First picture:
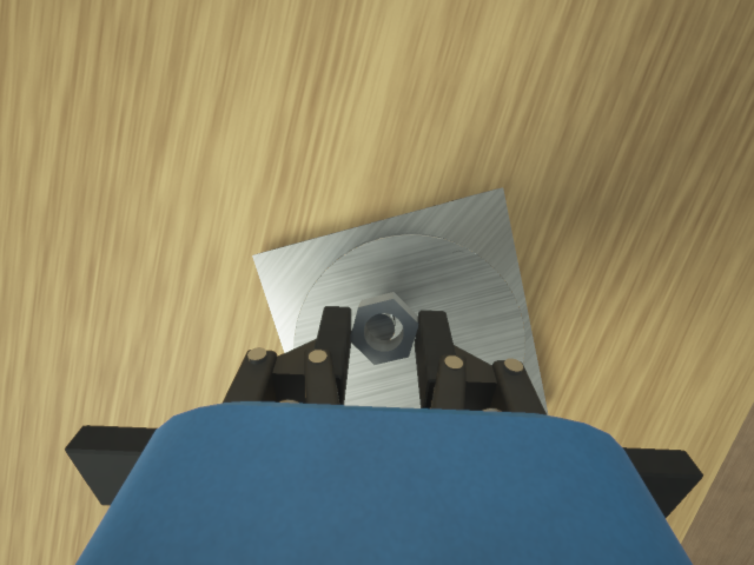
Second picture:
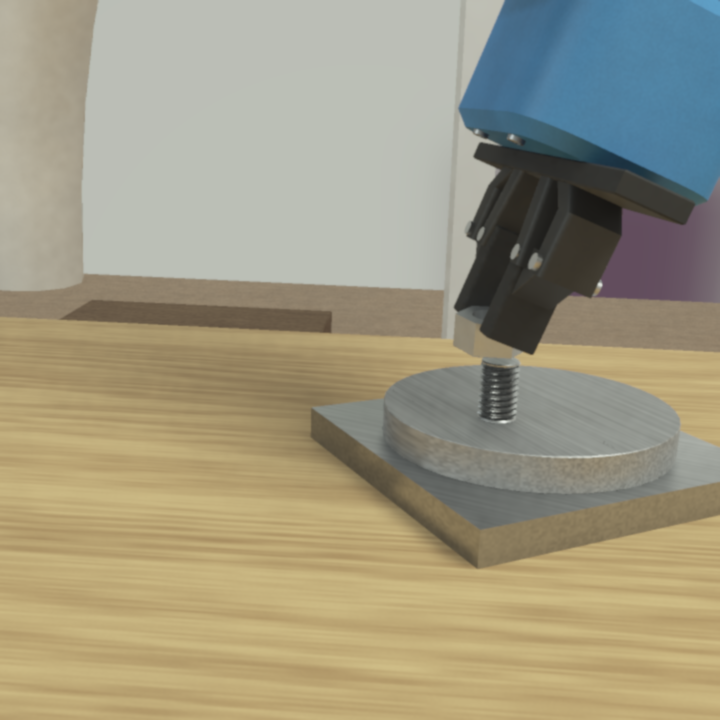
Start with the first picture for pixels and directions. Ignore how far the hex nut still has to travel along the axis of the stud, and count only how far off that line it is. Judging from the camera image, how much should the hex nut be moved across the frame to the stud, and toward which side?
2.1 mm toward the left
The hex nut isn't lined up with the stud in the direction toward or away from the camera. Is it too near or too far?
Too near
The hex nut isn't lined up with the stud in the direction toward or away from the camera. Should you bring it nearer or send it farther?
Farther
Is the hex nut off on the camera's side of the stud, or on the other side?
the camera's side
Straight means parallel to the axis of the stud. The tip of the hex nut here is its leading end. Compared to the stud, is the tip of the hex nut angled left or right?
Right.
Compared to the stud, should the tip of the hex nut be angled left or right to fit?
Left.
